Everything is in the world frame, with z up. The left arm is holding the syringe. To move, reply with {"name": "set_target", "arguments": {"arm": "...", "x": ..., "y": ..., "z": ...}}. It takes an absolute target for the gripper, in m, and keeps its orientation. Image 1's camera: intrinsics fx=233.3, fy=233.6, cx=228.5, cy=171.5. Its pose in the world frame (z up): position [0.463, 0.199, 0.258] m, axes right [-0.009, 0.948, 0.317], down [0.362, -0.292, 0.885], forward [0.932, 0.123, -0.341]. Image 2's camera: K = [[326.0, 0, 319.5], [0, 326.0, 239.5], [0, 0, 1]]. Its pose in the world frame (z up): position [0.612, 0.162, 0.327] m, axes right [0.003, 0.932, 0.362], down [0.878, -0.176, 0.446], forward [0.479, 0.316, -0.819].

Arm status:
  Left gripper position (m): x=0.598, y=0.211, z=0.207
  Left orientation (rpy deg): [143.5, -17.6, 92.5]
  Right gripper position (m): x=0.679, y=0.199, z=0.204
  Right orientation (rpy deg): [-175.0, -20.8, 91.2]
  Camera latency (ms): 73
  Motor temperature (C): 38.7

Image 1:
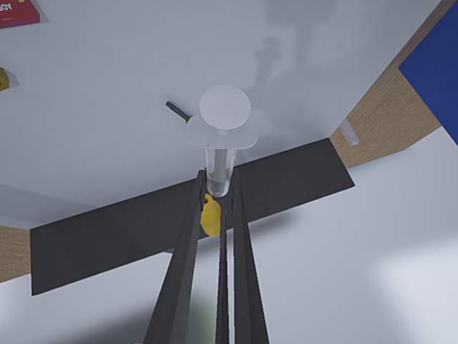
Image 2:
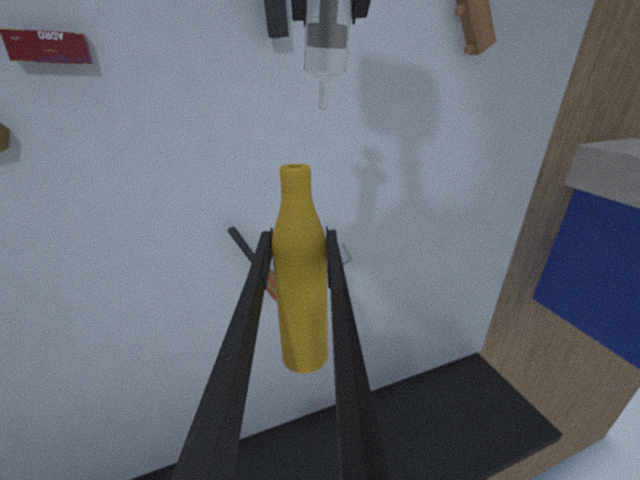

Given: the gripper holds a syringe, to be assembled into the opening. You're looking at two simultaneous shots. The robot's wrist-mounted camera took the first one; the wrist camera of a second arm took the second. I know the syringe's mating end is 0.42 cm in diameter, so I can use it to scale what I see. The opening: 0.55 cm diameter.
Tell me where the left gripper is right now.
x=0.598, y=0.211, z=0.207
